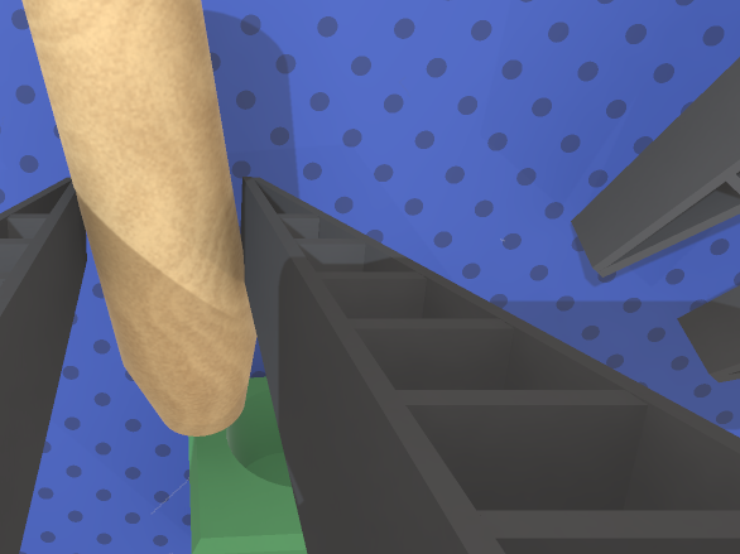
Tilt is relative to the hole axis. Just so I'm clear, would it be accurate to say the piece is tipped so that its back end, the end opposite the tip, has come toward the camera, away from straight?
Yes
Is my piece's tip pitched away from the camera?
Yes.
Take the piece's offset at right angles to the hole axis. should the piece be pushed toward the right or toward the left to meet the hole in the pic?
toward the right
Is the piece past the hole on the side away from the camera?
No
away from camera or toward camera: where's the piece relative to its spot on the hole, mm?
toward camera, 4.8 mm
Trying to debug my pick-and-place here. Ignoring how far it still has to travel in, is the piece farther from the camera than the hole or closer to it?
Closer
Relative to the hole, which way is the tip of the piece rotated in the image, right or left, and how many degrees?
Right, 6 degrees
